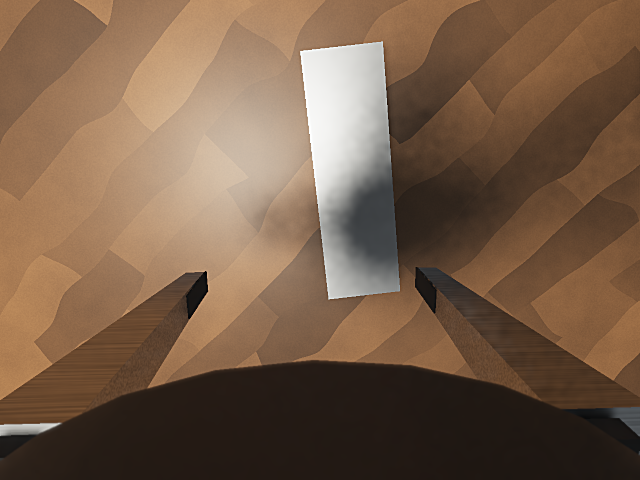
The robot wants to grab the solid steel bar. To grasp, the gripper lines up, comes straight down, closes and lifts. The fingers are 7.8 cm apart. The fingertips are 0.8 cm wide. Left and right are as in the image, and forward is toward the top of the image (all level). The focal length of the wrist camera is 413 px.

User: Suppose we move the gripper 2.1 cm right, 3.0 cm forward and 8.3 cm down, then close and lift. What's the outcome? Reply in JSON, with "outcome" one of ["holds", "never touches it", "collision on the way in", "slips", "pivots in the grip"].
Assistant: {"outcome": "holds"}

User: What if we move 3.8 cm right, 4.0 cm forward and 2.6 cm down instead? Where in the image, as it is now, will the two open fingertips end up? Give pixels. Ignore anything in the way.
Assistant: [309, 168] and [496, 165]

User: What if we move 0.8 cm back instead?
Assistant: [209, 302] and [414, 297]

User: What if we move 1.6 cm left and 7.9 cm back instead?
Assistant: [180, 460] and [366, 455]

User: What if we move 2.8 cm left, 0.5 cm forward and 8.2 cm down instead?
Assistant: [192, 224] and [330, 221]
